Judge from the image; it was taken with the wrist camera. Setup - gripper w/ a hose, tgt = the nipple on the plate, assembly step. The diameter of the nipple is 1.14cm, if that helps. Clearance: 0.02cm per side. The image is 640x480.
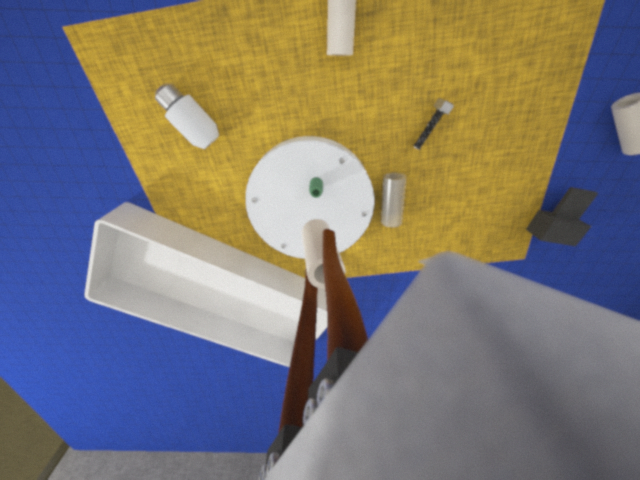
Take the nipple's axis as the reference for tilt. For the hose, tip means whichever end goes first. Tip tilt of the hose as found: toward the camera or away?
As found, the tip is tilted 3° away from the camera.
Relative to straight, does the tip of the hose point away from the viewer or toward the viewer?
away
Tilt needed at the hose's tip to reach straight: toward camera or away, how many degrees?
Toward, 3°
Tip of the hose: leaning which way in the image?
Left
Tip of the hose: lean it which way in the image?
Right
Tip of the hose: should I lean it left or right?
Right.
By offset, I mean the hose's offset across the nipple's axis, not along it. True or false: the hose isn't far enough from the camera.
False
